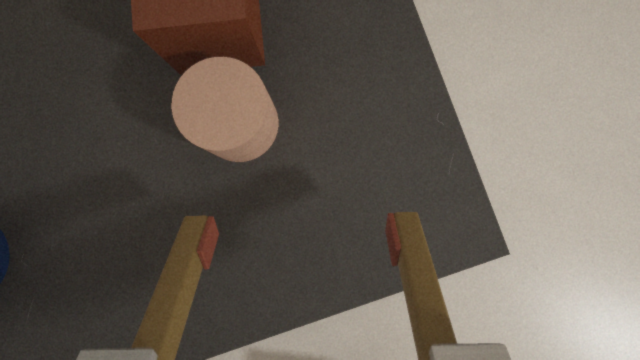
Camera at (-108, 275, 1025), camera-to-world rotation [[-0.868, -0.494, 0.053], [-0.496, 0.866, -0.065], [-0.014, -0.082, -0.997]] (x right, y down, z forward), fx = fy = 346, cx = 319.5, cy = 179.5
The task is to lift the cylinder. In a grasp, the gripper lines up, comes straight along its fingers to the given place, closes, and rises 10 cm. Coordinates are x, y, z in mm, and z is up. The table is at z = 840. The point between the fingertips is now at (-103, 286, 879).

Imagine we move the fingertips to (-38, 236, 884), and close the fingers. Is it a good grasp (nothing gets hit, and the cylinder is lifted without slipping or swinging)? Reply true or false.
false
